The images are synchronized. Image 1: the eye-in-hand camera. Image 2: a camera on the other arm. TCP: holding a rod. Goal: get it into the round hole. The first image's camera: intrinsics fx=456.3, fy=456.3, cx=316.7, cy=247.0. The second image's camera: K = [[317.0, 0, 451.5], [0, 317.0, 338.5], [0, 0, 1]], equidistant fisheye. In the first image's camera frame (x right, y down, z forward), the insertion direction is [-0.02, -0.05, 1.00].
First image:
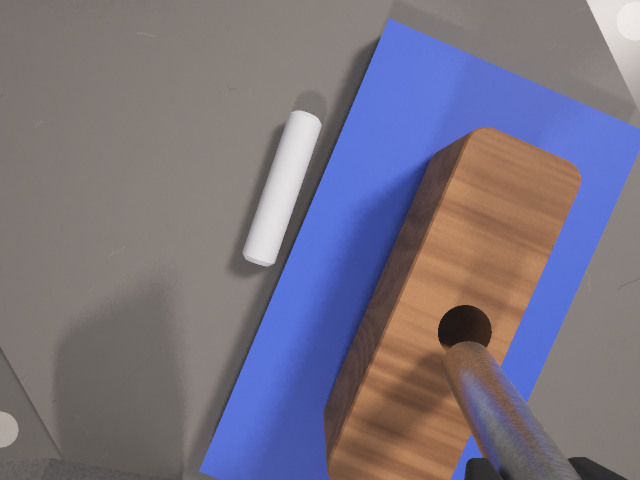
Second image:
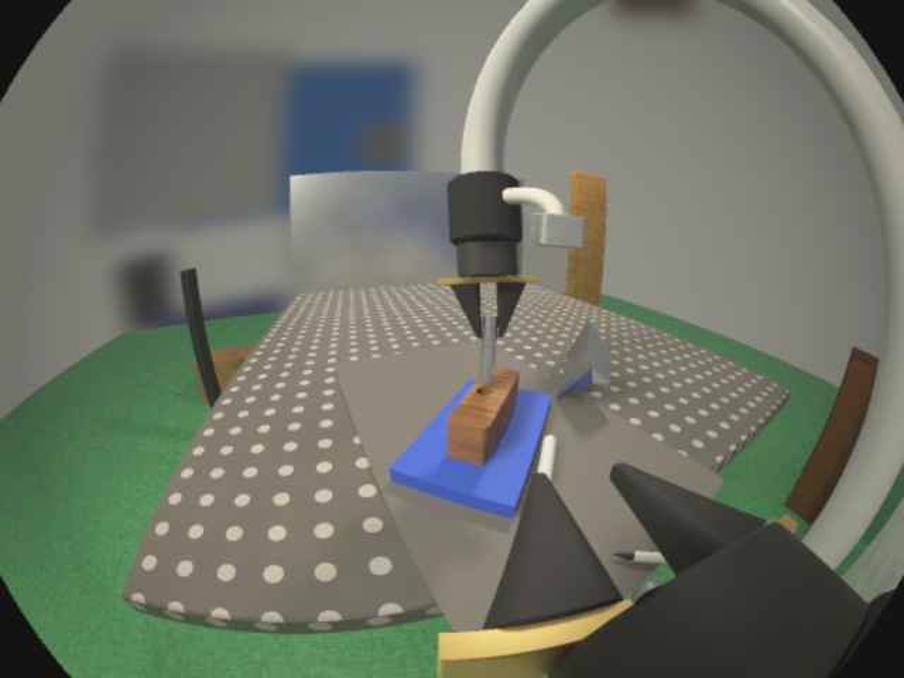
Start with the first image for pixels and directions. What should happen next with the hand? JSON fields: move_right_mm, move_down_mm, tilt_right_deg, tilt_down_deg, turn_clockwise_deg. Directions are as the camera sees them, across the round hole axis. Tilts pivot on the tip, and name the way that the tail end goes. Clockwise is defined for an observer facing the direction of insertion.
{"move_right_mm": 1.7, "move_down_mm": -7.5, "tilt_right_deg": 2, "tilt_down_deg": -11, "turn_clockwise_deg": 0}
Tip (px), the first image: (466, 364)
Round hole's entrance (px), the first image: (464, 331)
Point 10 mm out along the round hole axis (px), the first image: (477, 340)
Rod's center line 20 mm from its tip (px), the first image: (491, 405)
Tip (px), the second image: (486, 380)
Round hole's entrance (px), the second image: (484, 391)
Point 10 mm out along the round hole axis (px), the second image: (485, 381)
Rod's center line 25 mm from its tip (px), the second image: (488, 354)
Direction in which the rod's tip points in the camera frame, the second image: [-0.05, 0.99, 0.13]
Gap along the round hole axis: 7.1 mm
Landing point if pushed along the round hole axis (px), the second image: (485, 387)
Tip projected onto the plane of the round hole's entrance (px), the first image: (458, 357)
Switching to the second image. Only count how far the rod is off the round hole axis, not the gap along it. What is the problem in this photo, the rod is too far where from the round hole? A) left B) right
B
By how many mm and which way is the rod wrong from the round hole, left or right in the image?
0.9 mm right
